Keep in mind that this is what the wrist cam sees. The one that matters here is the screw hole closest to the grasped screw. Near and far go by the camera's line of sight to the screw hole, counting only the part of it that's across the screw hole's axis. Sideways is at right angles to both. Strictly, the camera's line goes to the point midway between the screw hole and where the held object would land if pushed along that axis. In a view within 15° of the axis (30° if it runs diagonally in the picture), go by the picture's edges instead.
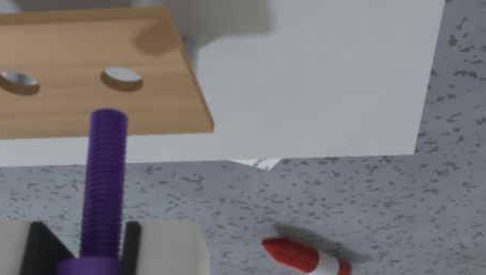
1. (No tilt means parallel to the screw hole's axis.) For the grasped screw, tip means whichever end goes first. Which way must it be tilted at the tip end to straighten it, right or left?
right
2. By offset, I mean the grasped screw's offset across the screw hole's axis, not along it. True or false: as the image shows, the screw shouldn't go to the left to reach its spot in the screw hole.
True
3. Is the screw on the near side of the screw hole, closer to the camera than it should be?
Yes
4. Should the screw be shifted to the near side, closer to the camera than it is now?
No
